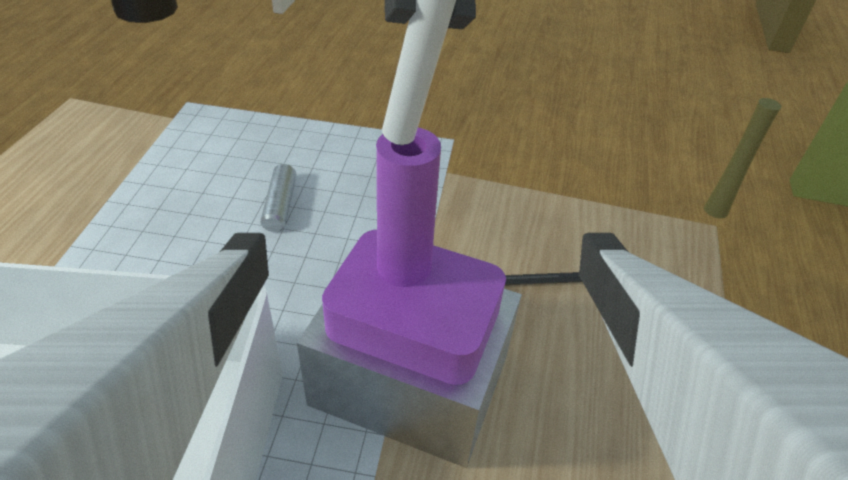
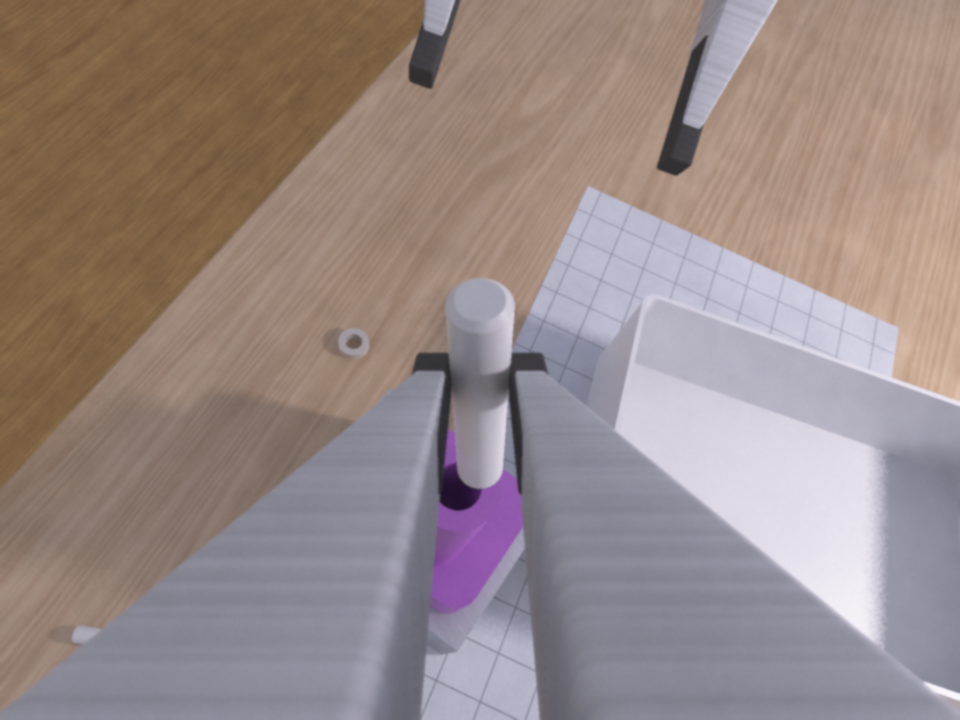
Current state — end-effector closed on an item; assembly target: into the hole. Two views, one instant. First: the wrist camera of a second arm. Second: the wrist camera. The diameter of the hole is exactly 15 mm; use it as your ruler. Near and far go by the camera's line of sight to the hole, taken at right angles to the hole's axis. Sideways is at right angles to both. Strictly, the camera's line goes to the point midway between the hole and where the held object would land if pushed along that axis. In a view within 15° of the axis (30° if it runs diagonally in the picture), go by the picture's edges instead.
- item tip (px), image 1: [397, 135]
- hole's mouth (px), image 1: [408, 145]
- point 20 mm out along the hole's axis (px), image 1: [410, 104]
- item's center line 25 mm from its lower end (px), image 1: [411, 85]
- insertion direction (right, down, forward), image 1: [-0.05, 0.71, 0.71]
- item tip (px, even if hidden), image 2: [480, 469]
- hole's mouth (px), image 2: [457, 486]
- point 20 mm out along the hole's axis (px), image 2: [467, 468]
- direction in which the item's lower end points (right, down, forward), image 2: [0.00, 0.53, 0.85]
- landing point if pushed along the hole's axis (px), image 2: [475, 476]
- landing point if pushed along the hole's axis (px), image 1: [397, 151]

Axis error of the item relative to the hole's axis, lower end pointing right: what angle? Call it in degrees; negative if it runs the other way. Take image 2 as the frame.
+12

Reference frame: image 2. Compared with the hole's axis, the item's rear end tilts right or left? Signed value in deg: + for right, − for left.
-12

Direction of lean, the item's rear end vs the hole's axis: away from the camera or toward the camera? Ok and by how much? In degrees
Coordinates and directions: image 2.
away, 1°

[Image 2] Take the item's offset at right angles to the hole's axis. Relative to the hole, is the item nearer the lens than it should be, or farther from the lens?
Farther
